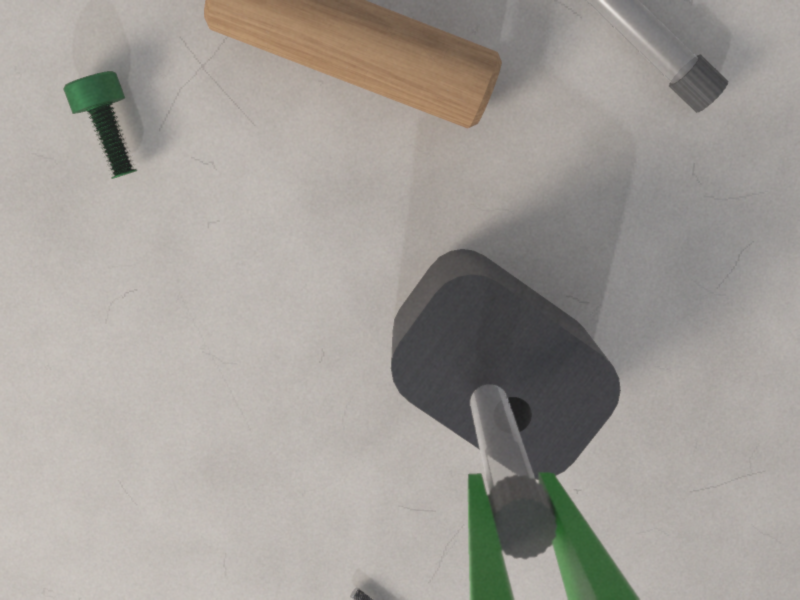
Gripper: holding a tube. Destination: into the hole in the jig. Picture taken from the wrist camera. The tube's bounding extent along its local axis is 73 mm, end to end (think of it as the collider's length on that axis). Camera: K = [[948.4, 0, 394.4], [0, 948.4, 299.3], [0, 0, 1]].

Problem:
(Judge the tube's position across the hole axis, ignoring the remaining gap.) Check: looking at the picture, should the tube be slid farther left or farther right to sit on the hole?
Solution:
Farther right
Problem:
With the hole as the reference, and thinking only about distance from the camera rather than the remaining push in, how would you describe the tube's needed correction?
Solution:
Further from the camera
